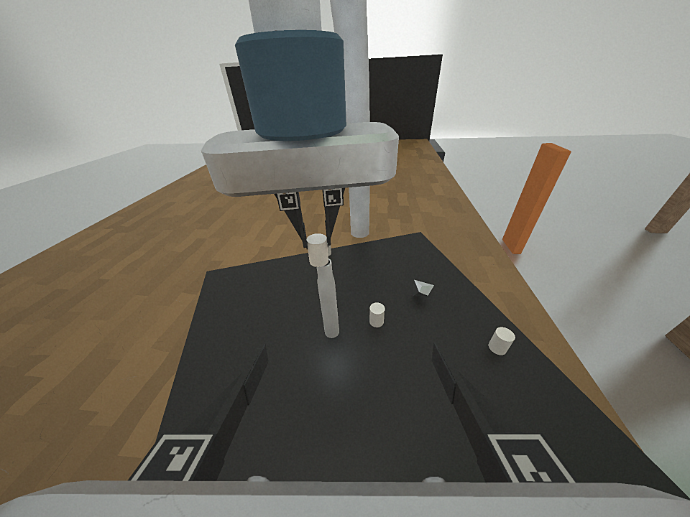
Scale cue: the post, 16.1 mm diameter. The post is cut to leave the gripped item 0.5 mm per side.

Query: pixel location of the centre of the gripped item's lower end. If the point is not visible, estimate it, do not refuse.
(319, 261)
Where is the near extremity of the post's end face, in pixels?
(324, 266)
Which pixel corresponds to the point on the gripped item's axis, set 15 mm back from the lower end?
(317, 249)
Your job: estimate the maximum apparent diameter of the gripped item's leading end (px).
19 px
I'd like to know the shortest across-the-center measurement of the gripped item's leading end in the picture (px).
11 px
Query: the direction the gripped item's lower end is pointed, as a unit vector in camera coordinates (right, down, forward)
[0.02, 0.80, 0.60]
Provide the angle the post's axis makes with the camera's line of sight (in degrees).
52°
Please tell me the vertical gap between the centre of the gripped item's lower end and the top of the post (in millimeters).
1.5 mm
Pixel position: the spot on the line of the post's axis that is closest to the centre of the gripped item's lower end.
(323, 261)
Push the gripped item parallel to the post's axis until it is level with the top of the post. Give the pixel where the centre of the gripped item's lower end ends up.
(319, 262)
